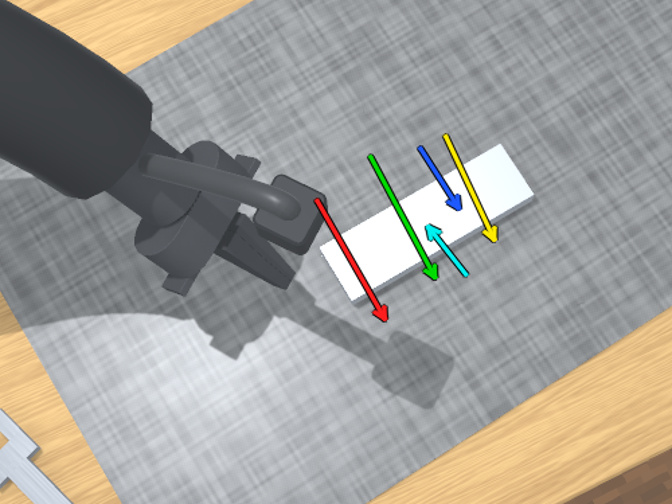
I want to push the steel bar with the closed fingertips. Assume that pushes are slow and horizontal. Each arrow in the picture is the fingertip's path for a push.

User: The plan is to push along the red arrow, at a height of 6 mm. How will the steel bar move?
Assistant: It slides, and turns counterclockwise by about 40° (seen from above).

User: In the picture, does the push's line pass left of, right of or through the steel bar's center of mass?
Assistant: Left of it

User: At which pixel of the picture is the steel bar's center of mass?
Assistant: (427, 223)

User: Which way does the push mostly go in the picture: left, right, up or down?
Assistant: down
